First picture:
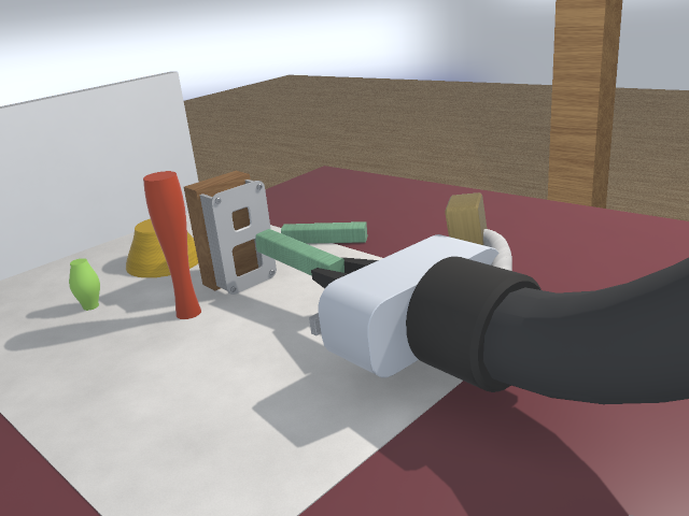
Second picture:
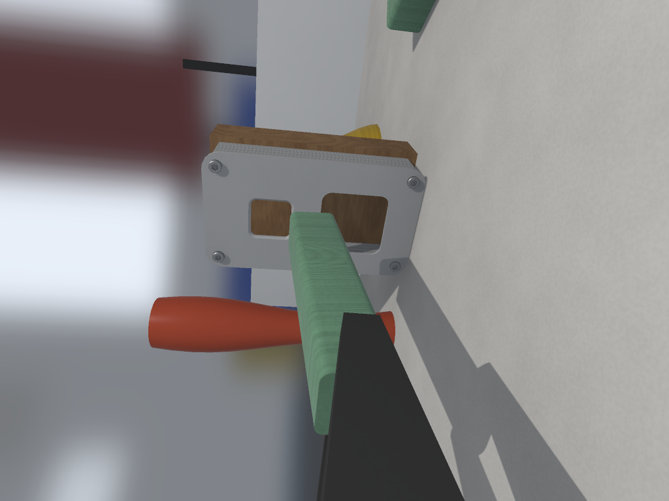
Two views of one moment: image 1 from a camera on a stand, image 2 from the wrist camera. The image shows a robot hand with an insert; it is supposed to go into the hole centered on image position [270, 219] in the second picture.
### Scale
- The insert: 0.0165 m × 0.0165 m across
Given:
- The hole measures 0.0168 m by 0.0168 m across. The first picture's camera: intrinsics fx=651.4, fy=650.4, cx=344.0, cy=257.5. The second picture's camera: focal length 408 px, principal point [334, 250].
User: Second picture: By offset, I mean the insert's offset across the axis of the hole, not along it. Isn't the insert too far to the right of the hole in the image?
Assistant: Yes
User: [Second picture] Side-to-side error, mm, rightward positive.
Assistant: 16 mm
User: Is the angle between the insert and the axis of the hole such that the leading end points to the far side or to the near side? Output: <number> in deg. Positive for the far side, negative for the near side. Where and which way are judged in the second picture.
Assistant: 4
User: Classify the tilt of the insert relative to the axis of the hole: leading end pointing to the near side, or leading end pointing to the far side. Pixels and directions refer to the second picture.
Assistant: far side
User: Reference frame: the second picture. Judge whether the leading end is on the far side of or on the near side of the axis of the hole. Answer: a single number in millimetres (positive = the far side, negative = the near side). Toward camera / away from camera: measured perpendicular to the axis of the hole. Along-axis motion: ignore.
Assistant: -5
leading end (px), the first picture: [263, 240]
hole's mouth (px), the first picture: [241, 219]
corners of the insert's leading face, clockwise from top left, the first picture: [255, 234], [270, 227], [272, 245], [256, 252]
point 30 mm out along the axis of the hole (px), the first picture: [263, 226]
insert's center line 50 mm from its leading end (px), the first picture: [305, 258]
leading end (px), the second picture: [311, 232]
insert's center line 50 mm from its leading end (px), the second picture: [331, 308]
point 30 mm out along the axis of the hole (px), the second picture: [265, 256]
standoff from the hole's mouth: 20 mm
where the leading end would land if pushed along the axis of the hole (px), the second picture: [310, 210]
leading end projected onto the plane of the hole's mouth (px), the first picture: [249, 235]
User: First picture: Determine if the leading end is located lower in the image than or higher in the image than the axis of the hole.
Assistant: lower
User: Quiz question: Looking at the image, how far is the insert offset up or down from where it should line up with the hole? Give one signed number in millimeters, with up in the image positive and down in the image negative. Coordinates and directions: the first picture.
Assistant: -10 mm
